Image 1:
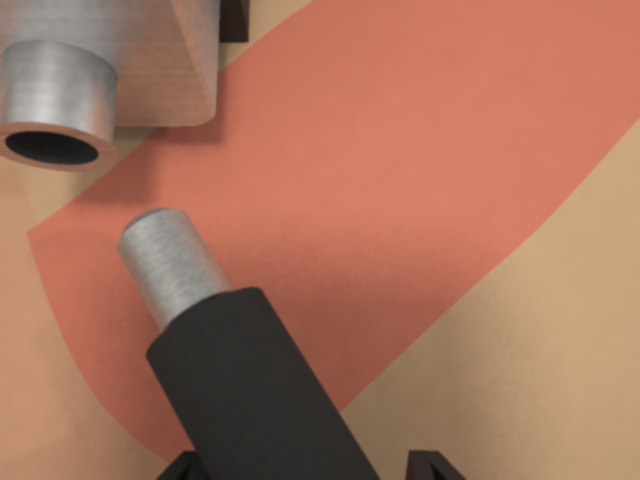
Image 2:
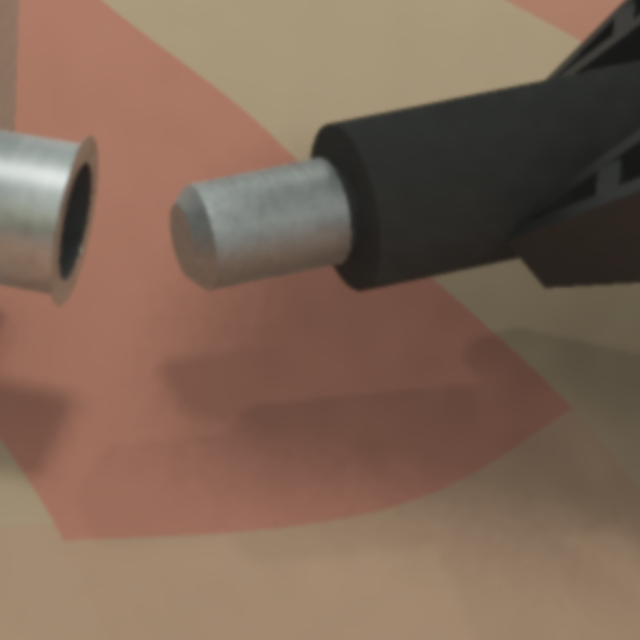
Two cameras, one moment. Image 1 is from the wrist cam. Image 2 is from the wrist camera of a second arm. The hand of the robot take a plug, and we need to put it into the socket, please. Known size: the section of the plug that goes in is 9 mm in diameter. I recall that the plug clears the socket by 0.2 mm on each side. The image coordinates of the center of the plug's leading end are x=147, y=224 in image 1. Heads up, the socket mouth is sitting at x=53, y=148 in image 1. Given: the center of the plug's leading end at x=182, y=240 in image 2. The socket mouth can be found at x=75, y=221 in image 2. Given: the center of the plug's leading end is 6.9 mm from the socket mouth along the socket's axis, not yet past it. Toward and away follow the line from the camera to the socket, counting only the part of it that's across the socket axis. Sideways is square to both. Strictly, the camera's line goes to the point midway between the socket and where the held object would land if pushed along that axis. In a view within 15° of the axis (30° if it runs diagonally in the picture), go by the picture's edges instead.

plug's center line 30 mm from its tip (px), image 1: x=282, y=456
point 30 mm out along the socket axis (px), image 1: x=21, y=437
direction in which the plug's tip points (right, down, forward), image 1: [-0.54, -0.79, 0.29]
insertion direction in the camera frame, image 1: [0.00, -0.97, 0.25]
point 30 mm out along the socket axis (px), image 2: x=475, y=294
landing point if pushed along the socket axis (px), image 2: x=101, y=226
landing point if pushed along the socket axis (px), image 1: x=151, y=168

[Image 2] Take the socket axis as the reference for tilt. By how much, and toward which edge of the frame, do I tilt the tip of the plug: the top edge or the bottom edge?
21.5° toward the top edge

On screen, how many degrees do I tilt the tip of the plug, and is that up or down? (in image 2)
21.5°, up

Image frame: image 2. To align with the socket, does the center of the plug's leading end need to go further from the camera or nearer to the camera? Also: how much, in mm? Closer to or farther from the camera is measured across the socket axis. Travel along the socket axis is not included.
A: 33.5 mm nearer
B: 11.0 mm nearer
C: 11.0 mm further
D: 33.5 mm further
B

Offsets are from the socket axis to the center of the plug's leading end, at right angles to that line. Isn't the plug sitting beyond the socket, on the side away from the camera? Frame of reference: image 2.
Yes

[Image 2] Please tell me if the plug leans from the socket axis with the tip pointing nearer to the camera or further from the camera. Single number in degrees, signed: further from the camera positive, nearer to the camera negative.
-25.2

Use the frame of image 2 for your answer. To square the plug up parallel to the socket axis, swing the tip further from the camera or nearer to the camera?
further
